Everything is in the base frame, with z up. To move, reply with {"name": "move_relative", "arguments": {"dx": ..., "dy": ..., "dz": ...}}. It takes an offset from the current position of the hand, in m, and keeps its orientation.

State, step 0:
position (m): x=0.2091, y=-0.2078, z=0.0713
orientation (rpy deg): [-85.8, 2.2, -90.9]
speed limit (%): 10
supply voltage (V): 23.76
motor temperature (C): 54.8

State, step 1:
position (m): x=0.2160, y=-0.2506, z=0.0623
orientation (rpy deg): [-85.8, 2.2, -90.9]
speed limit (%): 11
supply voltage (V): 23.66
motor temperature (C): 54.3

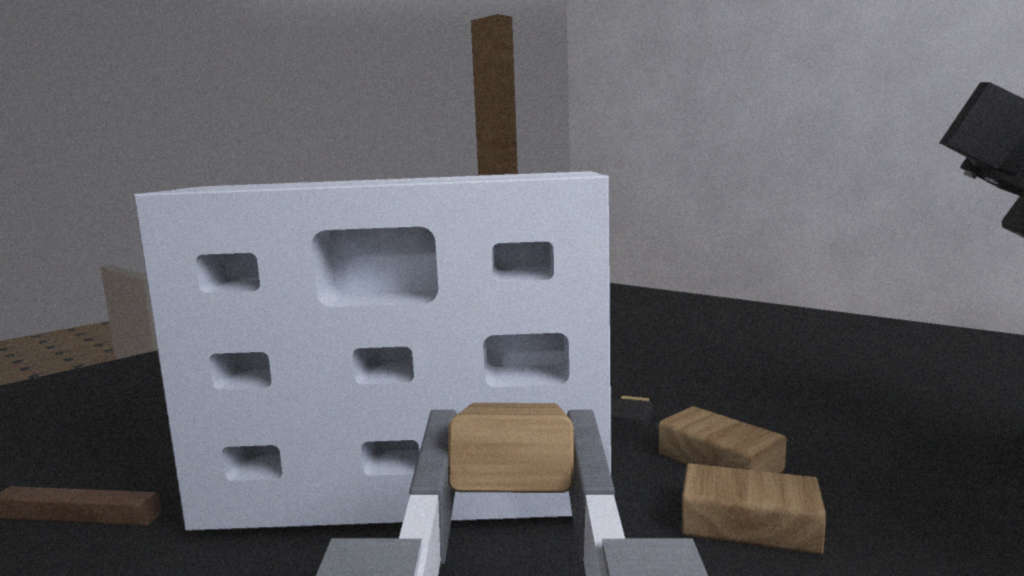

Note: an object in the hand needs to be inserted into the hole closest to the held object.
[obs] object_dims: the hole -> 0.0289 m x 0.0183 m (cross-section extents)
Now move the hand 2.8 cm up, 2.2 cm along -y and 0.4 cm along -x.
{"name": "move_relative", "arguments": {"dx": -0.0040, "dy": -0.0220, "dz": 0.0280}}
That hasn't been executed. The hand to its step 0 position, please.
{"name": "move_relative", "arguments": {"dx": -0.0069, "dy": 0.0428, "dz": 0.0090}}
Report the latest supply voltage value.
23.66 V
